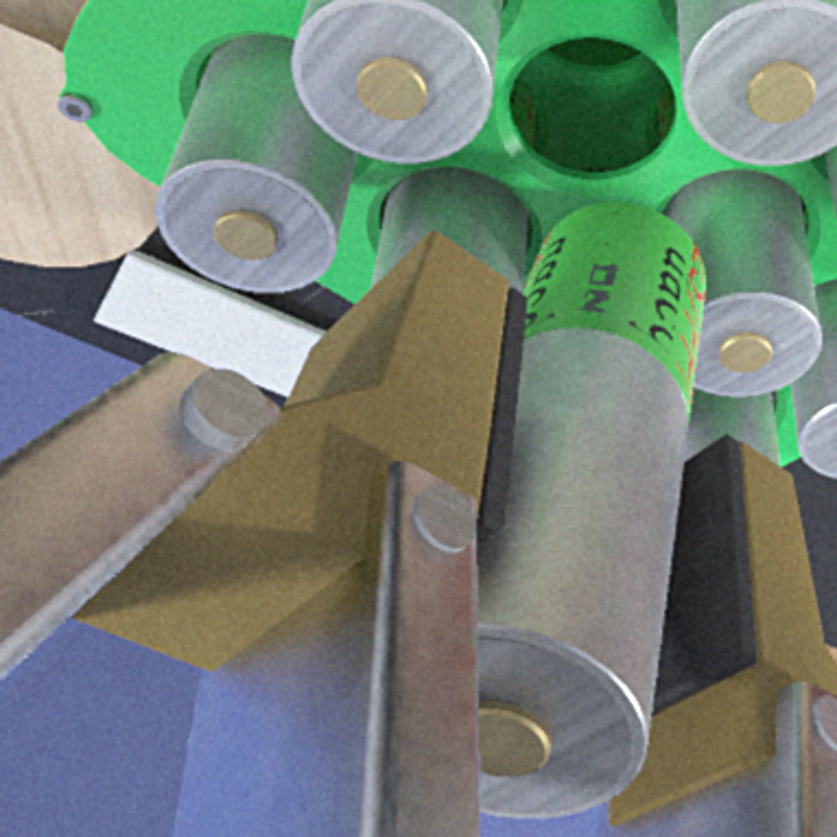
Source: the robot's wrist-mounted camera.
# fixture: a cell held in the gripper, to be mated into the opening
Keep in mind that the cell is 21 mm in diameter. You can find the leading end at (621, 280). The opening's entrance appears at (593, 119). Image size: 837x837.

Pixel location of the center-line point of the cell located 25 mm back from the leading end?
(591, 391)
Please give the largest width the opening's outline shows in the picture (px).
170
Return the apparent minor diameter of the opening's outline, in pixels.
141
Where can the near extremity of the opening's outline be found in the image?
(592, 44)
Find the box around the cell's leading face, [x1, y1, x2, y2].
[537, 200, 706, 353]
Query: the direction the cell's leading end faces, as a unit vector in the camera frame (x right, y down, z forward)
[0.10, -0.57, 0.81]
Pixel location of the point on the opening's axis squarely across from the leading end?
(590, 252)
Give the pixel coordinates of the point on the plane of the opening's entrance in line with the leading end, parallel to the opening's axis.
(620, 148)
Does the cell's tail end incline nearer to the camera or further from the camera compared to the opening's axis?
nearer
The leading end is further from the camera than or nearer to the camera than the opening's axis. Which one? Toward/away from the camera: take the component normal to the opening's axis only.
further
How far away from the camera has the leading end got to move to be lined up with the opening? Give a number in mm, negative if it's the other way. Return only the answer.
-4.6
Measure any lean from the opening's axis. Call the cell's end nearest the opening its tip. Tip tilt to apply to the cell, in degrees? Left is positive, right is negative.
+7°
